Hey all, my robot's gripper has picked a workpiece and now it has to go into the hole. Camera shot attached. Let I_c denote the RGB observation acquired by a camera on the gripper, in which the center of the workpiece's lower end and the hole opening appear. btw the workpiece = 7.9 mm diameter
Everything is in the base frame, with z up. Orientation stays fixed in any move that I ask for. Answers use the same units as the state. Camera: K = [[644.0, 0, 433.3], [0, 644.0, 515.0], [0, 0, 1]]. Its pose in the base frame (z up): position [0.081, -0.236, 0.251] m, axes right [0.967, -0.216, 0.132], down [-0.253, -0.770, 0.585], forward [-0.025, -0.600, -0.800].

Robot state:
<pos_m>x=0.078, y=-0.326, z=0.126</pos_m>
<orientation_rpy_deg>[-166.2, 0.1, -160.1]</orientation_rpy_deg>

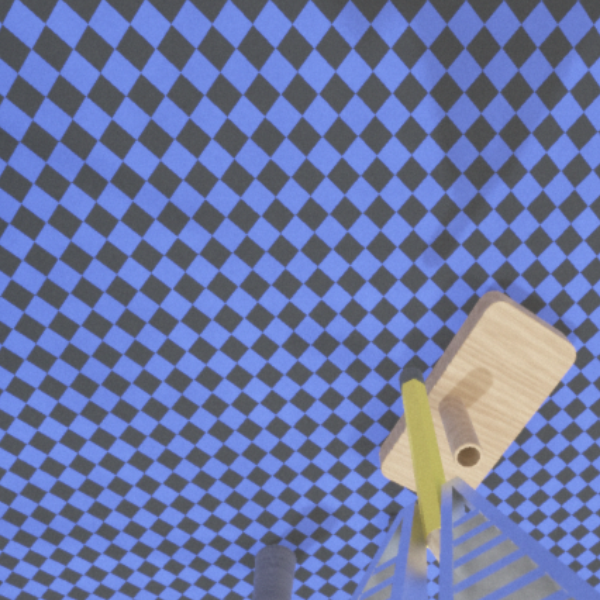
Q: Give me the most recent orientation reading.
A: [-166.2, 0.1, -160.1]
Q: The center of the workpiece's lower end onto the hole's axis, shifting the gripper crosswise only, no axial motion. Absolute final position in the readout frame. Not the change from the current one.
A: x=0.091, y=-0.365, z=0.126
